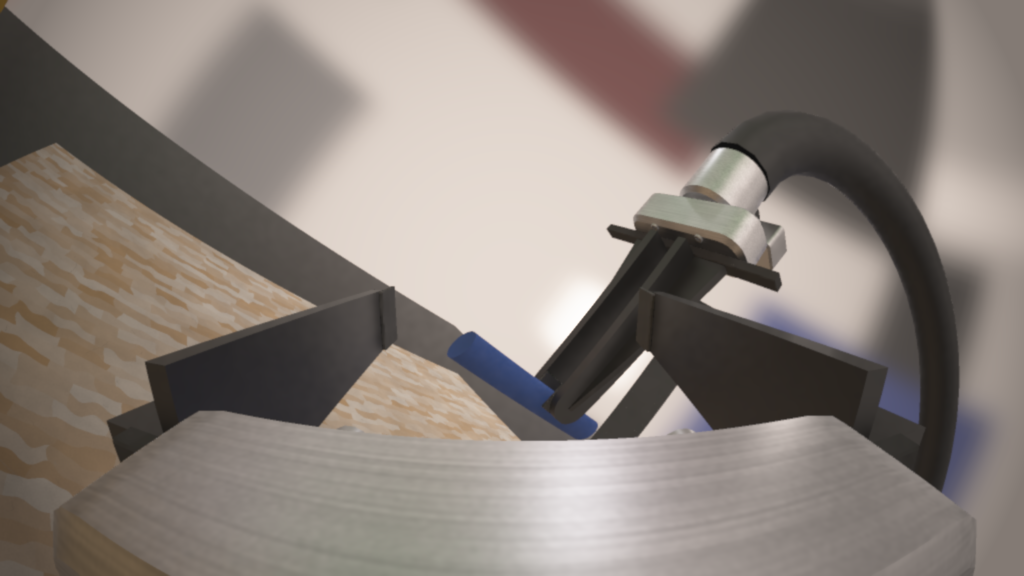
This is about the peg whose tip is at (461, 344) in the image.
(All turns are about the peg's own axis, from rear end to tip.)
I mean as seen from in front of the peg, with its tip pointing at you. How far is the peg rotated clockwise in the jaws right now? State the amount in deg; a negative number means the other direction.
29.7

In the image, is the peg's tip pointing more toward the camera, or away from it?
Toward

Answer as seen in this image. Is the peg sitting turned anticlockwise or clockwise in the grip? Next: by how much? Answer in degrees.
29.7° clockwise

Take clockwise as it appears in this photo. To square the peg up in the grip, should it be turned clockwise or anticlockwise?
Anticlockwise
